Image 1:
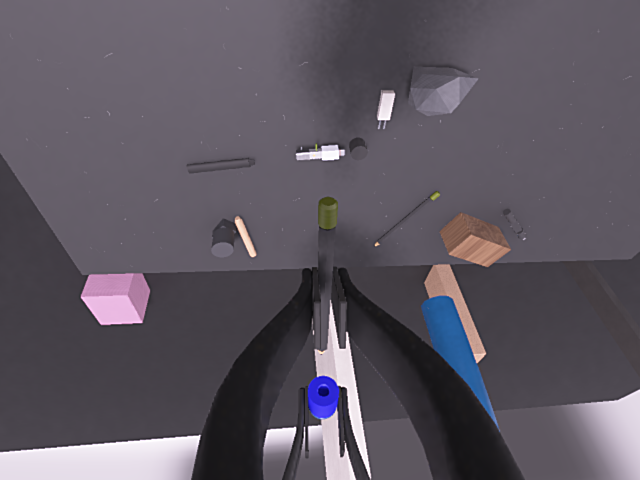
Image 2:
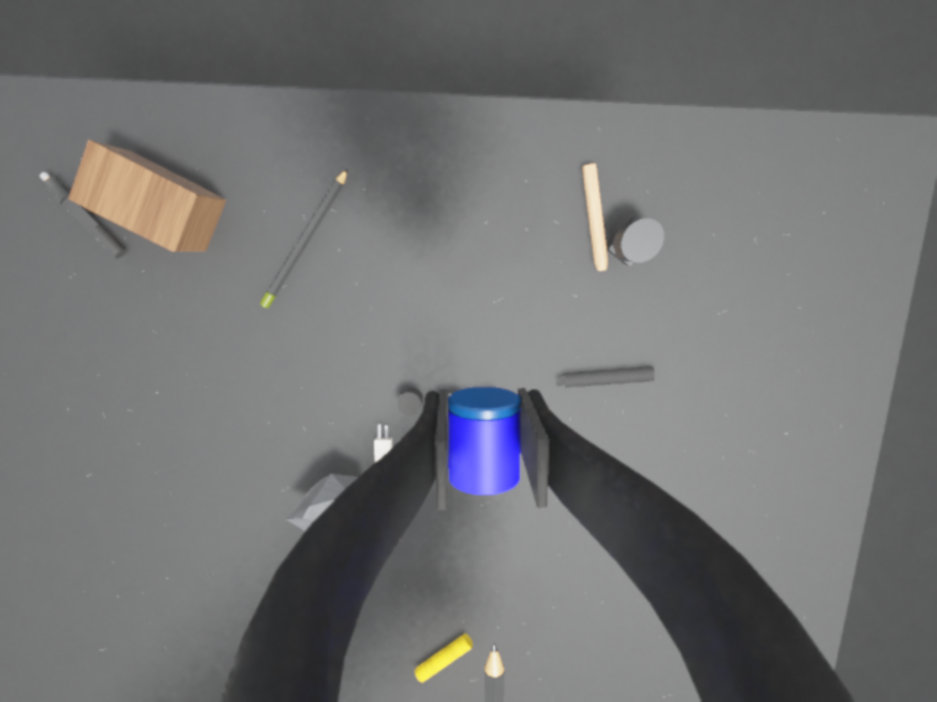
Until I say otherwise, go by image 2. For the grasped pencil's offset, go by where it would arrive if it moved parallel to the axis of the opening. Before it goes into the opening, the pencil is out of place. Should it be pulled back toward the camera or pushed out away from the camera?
Pushed out
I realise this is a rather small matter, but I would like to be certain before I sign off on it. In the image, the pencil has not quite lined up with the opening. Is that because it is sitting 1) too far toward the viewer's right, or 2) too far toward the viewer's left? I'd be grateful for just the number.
1
